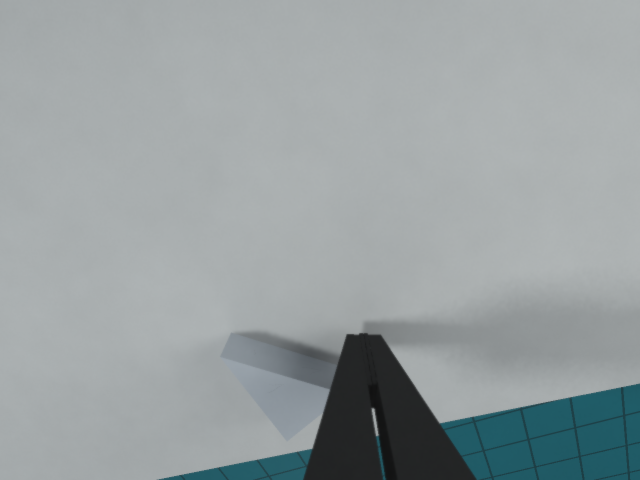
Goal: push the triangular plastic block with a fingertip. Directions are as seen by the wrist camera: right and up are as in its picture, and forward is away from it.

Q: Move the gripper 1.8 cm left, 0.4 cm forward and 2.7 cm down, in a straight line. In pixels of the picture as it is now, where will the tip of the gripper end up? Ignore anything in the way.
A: [328, 392]

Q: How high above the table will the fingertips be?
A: 1.5 cm

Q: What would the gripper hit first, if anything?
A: The triangular plastic block
